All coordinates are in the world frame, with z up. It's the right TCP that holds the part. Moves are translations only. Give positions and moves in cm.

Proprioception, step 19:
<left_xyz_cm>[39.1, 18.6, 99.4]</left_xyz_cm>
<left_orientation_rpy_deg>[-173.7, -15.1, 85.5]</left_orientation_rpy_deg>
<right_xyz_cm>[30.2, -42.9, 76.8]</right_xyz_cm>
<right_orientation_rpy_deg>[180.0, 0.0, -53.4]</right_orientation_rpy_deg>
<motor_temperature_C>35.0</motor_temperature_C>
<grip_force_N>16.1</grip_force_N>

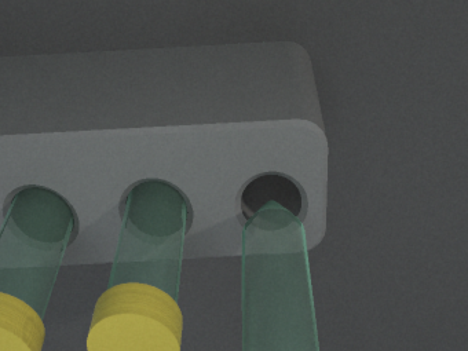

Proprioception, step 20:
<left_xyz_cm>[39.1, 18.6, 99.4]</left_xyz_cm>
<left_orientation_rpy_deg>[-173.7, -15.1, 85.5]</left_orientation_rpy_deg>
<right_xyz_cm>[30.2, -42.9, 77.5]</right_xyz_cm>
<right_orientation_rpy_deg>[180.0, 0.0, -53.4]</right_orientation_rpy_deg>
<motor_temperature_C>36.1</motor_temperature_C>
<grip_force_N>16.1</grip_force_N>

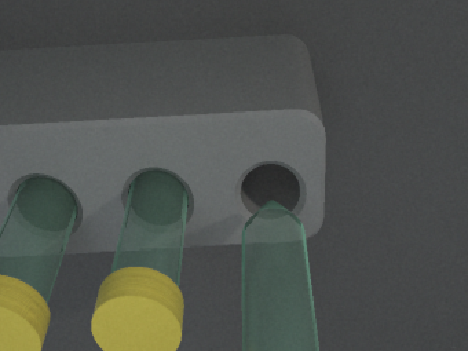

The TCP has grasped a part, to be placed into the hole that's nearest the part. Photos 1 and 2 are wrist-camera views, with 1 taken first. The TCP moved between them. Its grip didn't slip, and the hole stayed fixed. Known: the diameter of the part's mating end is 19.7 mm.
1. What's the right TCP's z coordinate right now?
77.5 cm
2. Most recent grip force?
16.1 N
